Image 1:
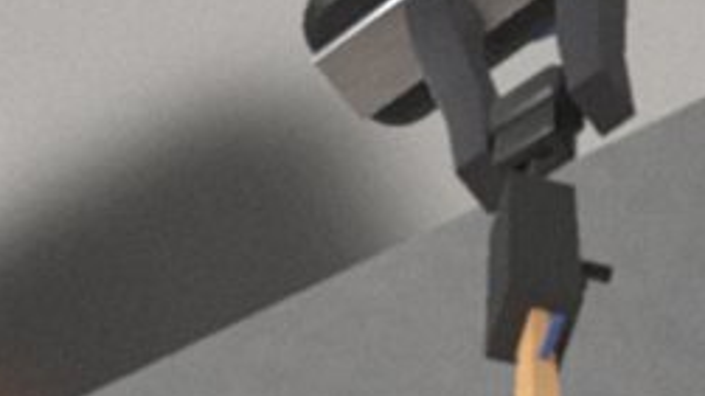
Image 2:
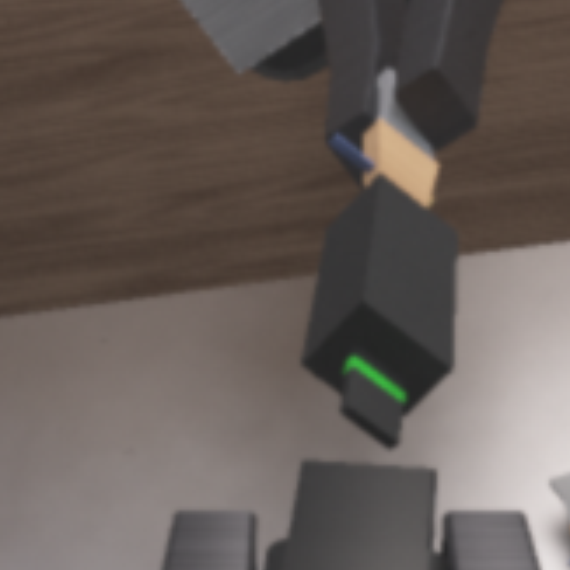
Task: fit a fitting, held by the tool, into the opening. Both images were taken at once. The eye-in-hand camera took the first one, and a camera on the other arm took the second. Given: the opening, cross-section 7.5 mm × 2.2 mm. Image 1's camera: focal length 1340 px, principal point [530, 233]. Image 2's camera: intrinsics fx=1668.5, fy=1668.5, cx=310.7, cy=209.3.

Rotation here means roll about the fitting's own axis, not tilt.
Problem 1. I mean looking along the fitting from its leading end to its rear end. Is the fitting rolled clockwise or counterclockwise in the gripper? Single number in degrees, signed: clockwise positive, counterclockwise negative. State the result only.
-14

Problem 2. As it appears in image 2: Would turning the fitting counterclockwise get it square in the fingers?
No
